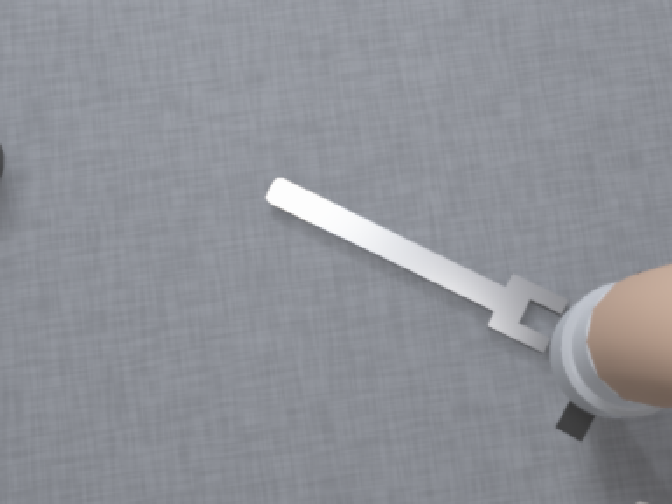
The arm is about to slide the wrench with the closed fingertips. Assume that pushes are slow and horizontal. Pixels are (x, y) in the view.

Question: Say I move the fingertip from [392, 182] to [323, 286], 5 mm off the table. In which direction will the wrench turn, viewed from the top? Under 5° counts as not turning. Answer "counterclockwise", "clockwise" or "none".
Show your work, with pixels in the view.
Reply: In the view, it goes mostly down.
The center of mass is at [424, 264].
The push's line passes left of the center of mass.
Pushing down, left of the center of mass, turns it counterclockwise.
Answer: counterclockwise
